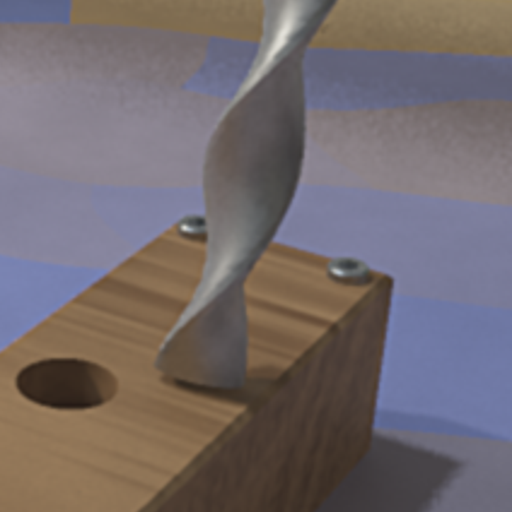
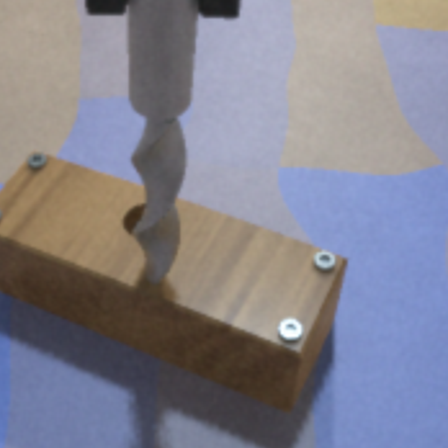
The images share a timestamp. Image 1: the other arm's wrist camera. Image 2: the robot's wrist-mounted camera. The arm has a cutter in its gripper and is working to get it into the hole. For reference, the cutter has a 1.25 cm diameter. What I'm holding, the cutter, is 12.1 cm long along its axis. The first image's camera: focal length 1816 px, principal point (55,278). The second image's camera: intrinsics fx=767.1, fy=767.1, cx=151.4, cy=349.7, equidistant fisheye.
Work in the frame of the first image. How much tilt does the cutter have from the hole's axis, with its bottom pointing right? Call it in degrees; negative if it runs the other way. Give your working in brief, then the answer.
Bottom at (198,374)
50 mm back along its center line: (290,19)
If it were straight, that would be at (230,19)
The difference has a component of 60.8 px right
At about 8.22 px/mm, that's 60.8 / 8.22 = 7.4 mm
Its top leans asin(7.4 / 50) = 9° that way, so its bottom points left
Answer: -9

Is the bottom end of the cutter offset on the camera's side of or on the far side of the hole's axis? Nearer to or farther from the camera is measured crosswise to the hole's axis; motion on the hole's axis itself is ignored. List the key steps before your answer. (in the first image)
The first image: bottom at (198,374), hole at (67,383)
The second image: bottom at (155,265), hole at (146,220)
Let g be the gap along the axis, d the offset away from the first image's camera, and s the offset to the right in the first image
s ≈ 17.4 mm
In the first image it looks 2.0 mm out along the axis: 0.86 g + 0.5 d - 0.02 s = 2.0
In the second image it looks 1.3 mm across the axis (right is positive): 1.0 d - 0.09 s = 1.3
Solving: g = 1.1 mm, d = 2.9 mm
Answer: far side

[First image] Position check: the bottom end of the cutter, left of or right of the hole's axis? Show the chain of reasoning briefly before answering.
Bottom at (198,374), hole at (67,383)
Gap along the axis ≈ 1.1 mm
Pushed straight in, it lands at (198,381)
Its miss has a component of 130.4 px right
Scale that way ≈ 7.5 px/mm
Offset = 130.4 / 7.5 = 17.4 mm
Answer: right

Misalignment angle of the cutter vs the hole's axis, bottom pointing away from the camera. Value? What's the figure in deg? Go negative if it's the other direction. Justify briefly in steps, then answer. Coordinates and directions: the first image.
If it were straight, the cutter would be seen about 60° from end-on
It's seen about 65° from end-on
Its top leans 65 - 60 = 5° away from the camera, so its bottom points towards the camera
Answer: -5

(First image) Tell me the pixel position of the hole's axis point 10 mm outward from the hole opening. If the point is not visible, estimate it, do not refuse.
(70,317)

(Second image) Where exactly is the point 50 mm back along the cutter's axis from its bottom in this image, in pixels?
(158,152)

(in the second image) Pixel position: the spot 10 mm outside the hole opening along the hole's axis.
(143,197)

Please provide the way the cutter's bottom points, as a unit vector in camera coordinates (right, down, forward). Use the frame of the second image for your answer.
[-0.01, 0.40, 0.92]

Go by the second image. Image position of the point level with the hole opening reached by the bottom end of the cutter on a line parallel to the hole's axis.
(155,267)
